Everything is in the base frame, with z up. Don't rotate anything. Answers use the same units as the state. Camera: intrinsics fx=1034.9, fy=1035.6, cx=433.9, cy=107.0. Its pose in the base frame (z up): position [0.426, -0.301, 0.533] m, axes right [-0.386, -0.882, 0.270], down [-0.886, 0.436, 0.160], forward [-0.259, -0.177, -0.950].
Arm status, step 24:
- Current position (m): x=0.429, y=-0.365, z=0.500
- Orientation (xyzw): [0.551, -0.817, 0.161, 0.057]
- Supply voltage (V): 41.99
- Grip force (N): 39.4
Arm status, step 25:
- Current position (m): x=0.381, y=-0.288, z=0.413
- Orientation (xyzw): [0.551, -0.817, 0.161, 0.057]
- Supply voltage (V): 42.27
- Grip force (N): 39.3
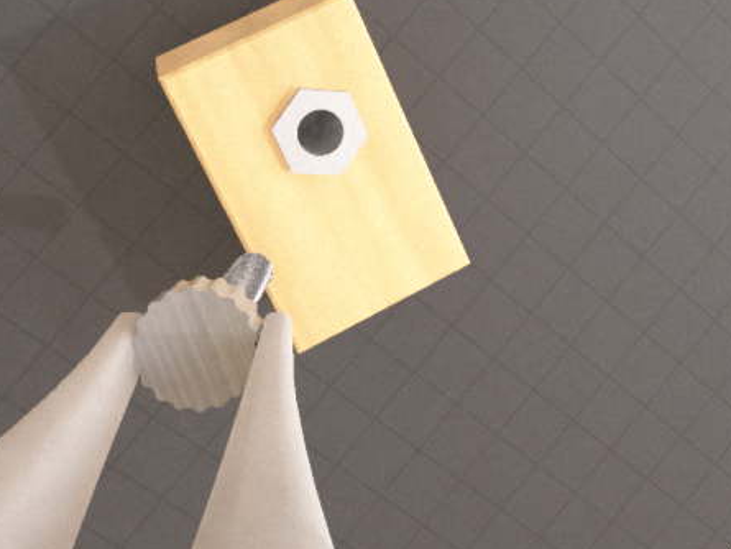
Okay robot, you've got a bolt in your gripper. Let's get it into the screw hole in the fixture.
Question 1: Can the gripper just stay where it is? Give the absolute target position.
x=0.381, y=-0.288, z=0.413
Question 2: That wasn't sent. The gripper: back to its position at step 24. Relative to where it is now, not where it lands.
x=0.048, y=-0.077, z=0.087
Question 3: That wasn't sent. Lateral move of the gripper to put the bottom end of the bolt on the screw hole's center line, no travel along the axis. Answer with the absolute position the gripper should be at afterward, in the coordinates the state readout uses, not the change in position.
x=0.395, y=-0.306, z=0.413
